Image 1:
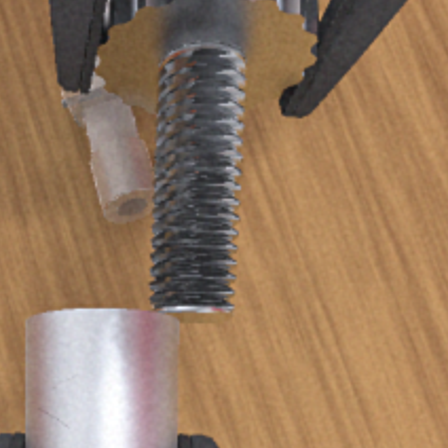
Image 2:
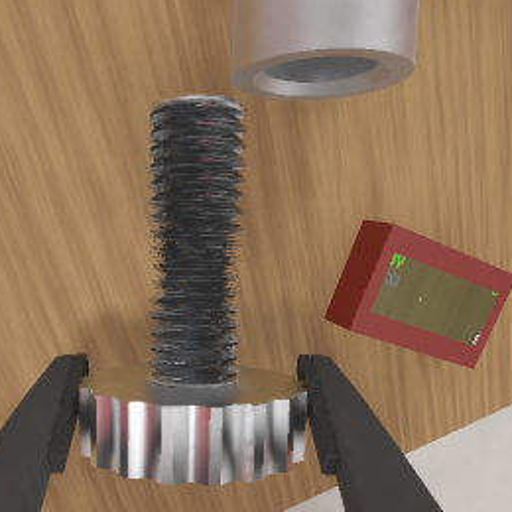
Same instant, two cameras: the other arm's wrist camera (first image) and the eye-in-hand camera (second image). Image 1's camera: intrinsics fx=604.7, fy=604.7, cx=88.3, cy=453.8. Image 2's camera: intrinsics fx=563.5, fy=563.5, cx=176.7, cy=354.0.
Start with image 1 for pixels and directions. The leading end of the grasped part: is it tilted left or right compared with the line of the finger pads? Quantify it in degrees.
1° left
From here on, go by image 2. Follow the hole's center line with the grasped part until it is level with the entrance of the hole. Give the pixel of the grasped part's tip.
(198, 90)
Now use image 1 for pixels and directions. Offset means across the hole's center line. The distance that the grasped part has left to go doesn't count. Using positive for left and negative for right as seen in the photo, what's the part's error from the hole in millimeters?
-19.2 mm
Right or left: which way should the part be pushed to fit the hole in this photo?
It should be pushed to the left.
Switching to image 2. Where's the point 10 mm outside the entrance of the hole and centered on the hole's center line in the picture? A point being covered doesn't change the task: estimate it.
(317, 136)
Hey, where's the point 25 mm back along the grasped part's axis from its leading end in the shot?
(195, 237)
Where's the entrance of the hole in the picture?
(319, 78)
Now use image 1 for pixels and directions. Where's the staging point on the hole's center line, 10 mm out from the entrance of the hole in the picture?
(102, 274)
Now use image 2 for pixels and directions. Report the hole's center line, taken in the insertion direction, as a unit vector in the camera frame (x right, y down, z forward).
[0.00, -0.98, -0.19]
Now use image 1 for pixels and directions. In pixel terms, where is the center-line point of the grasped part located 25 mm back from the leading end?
(195, 205)
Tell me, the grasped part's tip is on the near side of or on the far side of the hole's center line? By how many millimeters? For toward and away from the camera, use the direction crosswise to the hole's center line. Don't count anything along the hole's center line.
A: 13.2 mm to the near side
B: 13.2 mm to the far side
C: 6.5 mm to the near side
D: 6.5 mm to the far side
B
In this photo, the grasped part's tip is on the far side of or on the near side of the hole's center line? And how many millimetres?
13.2 mm to the far side
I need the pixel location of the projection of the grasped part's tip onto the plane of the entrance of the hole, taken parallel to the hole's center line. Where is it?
(190, 332)
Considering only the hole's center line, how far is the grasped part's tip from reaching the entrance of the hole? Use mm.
3.2 mm
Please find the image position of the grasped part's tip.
(190, 318)
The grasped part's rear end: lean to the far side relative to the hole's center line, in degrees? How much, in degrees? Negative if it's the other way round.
-2
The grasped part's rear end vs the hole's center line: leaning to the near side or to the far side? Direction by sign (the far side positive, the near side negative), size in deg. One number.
-2
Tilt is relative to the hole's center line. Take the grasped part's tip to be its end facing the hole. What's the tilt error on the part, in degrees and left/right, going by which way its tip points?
2° left
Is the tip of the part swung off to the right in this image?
No.
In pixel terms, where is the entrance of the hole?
(102, 323)
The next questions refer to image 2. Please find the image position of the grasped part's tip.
(198, 107)
